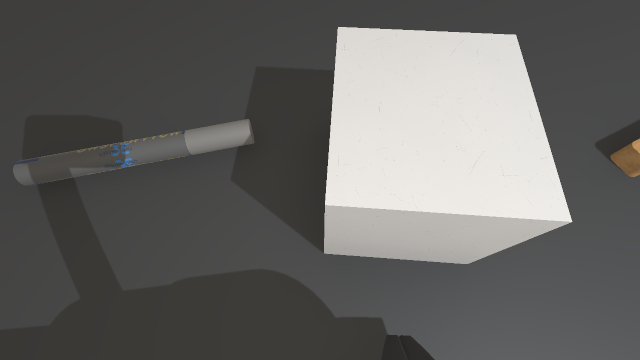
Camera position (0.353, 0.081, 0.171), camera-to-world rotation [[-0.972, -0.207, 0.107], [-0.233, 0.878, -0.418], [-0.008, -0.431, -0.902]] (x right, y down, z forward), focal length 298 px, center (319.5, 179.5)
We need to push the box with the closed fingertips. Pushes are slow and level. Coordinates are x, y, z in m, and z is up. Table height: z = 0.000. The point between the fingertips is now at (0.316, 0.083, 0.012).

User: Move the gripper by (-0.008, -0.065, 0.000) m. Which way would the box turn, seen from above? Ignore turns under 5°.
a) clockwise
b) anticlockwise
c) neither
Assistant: b

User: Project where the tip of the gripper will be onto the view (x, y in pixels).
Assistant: (426, 220)

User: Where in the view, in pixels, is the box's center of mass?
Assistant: (408, 156)

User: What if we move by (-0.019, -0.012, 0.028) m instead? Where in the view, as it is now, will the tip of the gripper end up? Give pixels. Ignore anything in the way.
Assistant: (467, 329)
